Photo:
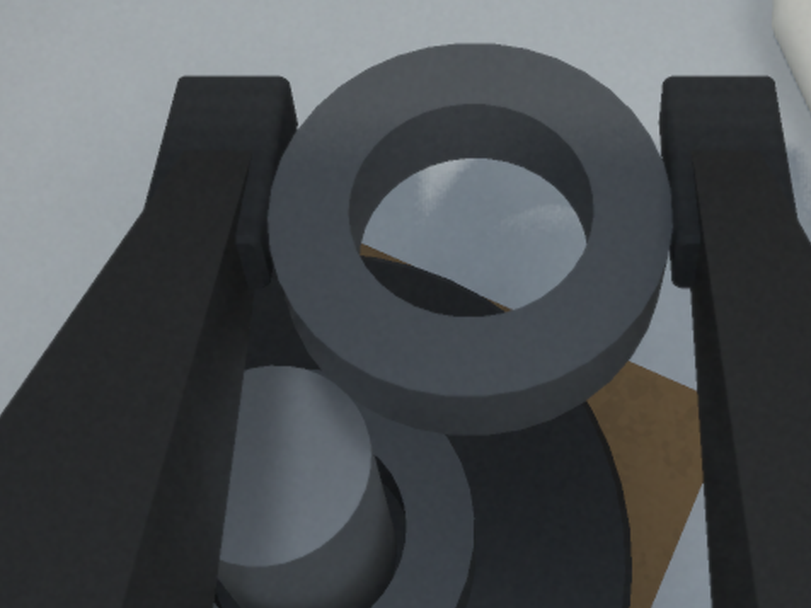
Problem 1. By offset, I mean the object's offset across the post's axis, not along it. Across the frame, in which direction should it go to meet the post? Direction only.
left
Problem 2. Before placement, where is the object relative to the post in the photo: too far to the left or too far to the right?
It's too far to the right.
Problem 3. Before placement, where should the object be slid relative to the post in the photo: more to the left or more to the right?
It should be slid more to the left.
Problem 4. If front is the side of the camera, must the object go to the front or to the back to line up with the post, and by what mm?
To the front, 13.5 mm.
